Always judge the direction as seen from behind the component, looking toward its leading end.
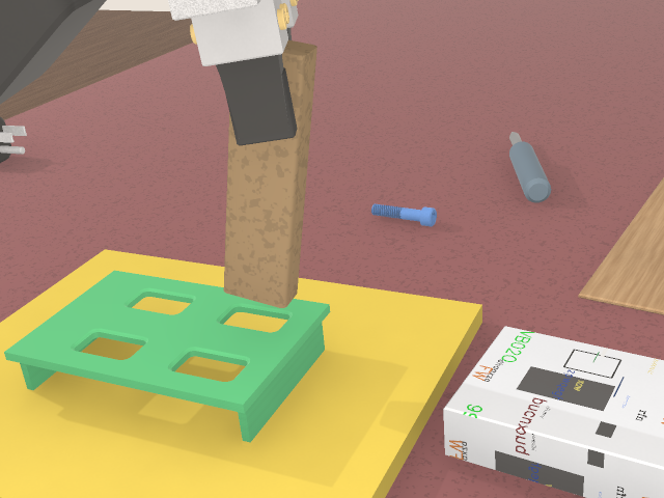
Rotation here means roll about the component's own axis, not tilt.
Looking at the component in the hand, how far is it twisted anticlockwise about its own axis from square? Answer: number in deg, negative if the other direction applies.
-17
